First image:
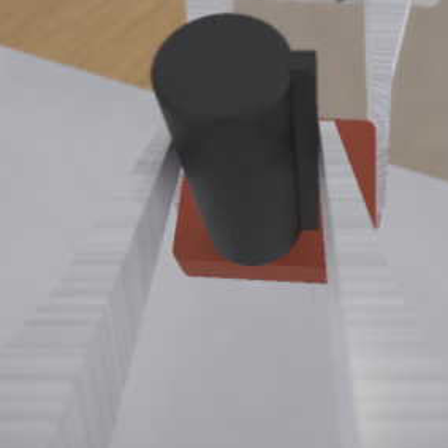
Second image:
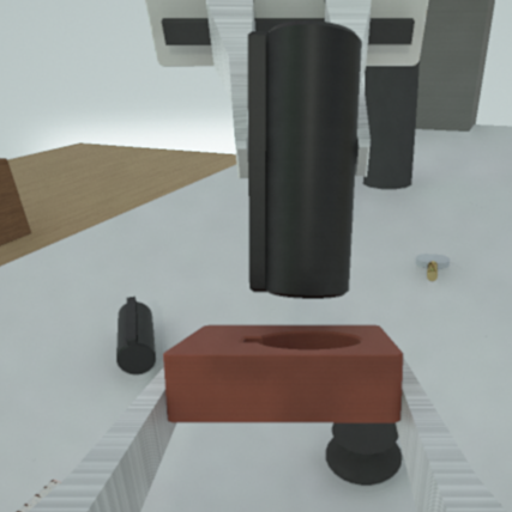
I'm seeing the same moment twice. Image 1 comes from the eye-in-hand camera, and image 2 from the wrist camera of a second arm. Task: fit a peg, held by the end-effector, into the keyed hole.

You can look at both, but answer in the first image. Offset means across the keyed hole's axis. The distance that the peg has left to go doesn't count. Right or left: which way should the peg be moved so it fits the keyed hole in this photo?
right
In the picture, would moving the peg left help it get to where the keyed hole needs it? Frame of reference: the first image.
No
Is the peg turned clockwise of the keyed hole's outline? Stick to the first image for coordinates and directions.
No.
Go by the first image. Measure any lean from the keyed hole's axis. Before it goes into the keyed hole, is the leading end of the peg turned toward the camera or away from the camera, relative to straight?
toward
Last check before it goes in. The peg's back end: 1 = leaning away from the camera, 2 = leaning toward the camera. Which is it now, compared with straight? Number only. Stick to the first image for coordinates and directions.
1
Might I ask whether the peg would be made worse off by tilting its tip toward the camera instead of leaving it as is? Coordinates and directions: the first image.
Yes
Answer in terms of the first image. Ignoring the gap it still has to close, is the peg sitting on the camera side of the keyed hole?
Yes
